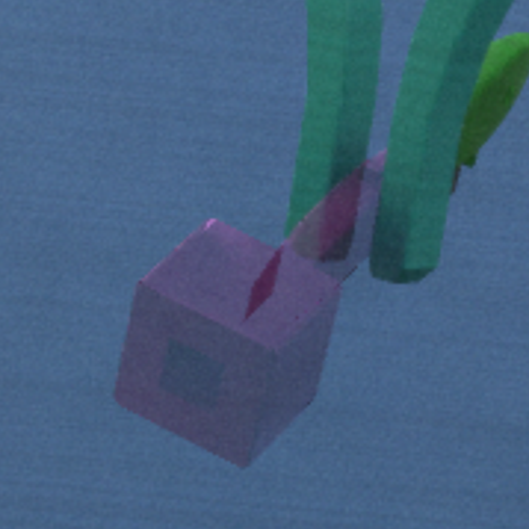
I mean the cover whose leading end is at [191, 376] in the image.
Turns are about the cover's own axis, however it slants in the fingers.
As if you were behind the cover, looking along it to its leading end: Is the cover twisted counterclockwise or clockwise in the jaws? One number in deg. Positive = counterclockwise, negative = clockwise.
19
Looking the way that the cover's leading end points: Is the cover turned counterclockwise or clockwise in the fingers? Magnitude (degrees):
Counterclockwise, 19°
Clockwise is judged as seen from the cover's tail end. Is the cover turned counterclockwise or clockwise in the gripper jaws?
Counterclockwise
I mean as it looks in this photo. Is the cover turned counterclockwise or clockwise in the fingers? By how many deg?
Clockwise, 19°
